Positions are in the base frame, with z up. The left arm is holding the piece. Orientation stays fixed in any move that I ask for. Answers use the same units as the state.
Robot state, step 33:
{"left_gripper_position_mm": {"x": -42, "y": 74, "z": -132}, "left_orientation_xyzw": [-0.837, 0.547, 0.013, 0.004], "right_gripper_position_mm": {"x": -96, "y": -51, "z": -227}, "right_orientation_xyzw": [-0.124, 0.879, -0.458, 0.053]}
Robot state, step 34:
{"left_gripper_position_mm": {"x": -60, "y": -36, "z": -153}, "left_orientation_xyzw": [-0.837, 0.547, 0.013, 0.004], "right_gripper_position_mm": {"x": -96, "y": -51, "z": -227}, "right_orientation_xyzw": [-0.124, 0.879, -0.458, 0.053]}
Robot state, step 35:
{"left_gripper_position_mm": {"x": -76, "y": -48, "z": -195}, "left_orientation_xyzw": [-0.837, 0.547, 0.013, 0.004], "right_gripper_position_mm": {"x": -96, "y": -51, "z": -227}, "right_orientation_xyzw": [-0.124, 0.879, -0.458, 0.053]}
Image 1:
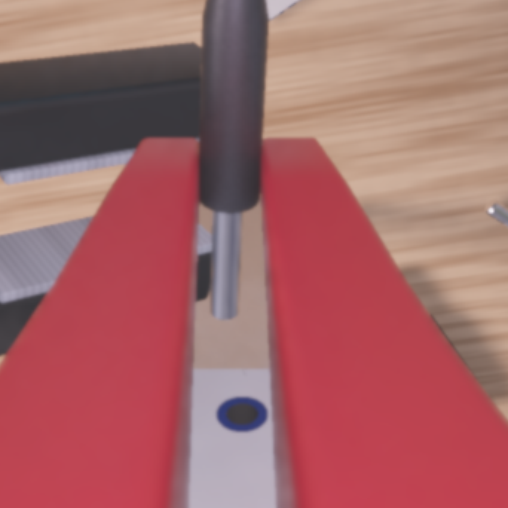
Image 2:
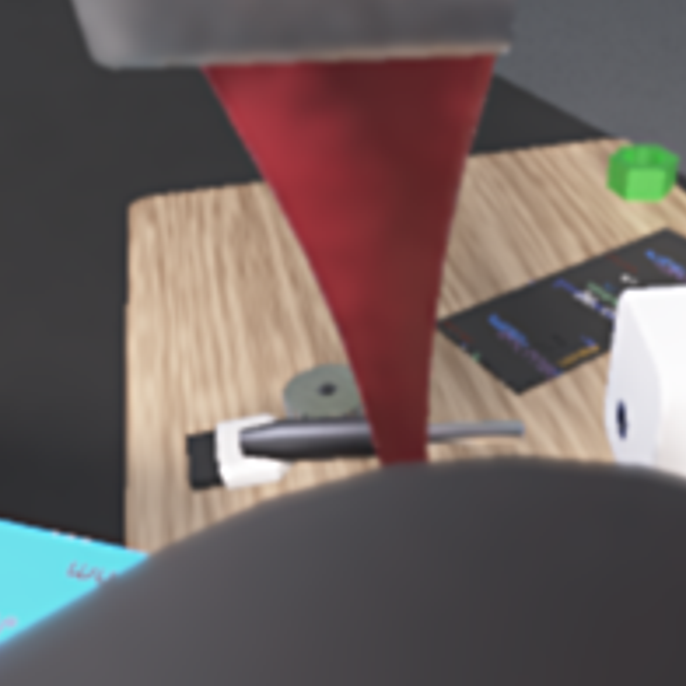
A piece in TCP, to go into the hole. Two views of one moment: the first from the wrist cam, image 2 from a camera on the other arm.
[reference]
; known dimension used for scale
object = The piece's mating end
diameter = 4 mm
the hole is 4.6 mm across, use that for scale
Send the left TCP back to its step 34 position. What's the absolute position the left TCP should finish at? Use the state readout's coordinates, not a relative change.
{"x": -60, "y": -36, "z": -153}
